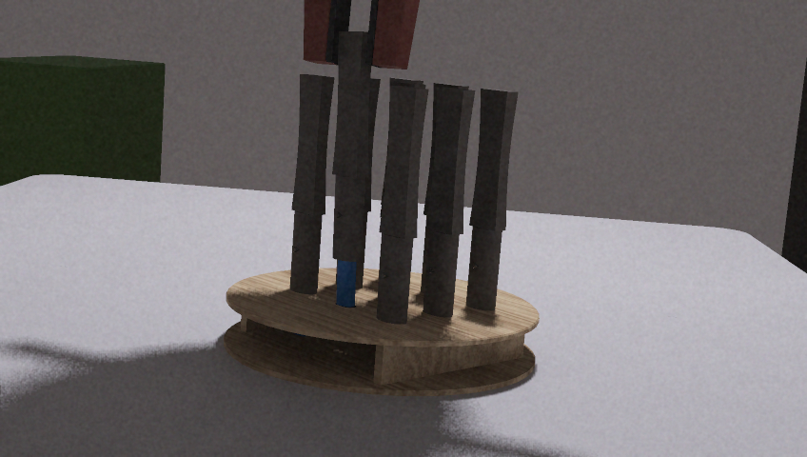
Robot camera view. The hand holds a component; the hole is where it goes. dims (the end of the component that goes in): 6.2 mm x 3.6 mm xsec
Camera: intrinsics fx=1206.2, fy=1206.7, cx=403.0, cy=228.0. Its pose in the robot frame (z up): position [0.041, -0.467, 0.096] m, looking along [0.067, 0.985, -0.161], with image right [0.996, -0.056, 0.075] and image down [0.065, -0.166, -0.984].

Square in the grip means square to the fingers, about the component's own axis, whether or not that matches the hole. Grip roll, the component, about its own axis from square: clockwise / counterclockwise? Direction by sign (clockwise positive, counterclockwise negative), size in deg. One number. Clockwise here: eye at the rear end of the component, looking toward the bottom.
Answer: +23
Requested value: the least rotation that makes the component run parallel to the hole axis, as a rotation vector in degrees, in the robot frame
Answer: [2, 2, 0]
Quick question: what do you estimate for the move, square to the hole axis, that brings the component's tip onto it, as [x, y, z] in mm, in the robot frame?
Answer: [0.1, 1.2, 0.0]
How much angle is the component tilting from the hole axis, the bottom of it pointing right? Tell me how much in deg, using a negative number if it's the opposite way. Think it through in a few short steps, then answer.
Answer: Bottom at [345, 305]
50 mm back along its center line: [352, 134]
If it were straight, that would be at [357, 135]
The difference has a component of 5.1 px left
At about 3.49 px/mm, that's 5.1 / 3.49 = 1.5 mm
Its rear end leans asin(1.5 / 50) = 2° that way, so its bottom points right
Answer: +2
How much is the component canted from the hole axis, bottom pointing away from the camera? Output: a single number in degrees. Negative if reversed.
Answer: -2
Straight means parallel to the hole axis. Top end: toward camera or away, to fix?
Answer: toward
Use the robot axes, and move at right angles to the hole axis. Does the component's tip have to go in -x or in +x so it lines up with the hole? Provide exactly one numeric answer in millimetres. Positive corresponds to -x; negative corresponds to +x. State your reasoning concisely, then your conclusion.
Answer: Move right ≈ 0.1 mm, along [1.00, -0.02, 0.00]
Move away from the camera ≈ 1.2 mm, along [0.02, 1.00, 0.00]
x: 0.1 × 1.0 + 1.2 × 0.02 = 0.1 mm
Answer: -0.1
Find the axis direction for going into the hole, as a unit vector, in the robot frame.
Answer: [0.00, 0.00, -1.00]
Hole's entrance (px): [345, 305]
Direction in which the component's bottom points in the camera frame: [-0.04, 0.99, 0.13]
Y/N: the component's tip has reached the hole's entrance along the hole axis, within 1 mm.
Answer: Yes
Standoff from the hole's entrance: 0.3 mm
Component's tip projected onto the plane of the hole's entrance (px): [345, 305]
